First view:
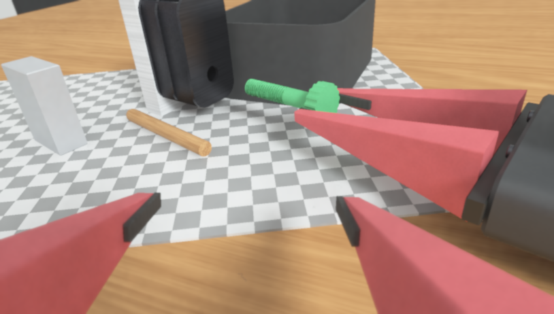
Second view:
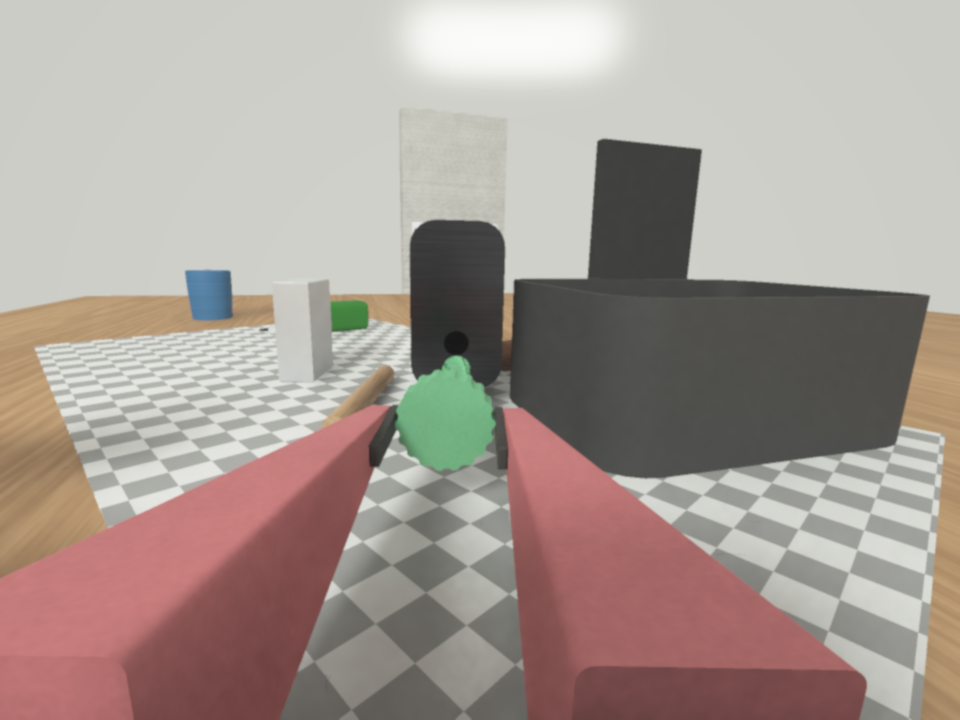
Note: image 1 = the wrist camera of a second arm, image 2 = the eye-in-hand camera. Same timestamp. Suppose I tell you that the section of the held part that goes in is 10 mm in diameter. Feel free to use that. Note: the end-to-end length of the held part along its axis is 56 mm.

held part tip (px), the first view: (250, 86)
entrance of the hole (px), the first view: (212, 73)
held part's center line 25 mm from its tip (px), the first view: (281, 94)
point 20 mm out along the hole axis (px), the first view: (236, 78)
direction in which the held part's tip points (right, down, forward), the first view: [-0.76, -0.29, 0.58]
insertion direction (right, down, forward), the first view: [-0.82, -0.25, 0.52]
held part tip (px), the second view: (456, 369)
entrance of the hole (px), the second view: (456, 343)
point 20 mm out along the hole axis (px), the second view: (458, 353)
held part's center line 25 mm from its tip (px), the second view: (452, 388)
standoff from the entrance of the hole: 31.6 mm
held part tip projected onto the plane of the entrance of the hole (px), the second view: (453, 350)
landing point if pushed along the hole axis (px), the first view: (212, 79)

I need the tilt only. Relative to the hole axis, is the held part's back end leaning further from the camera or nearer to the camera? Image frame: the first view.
nearer

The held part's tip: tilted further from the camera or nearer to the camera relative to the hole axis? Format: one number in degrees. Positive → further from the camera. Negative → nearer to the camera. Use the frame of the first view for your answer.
+5

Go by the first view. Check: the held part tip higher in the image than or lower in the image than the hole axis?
lower

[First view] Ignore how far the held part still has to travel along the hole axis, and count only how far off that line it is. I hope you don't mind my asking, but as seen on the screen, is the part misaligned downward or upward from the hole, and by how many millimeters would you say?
Downward, 3.4 mm

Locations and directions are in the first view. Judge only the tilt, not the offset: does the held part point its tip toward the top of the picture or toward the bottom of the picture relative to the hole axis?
up

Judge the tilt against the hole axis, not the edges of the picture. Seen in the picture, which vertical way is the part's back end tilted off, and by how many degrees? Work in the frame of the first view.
Down, 2°

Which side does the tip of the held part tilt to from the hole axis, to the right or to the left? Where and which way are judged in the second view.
right

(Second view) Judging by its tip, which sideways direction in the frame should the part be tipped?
Left
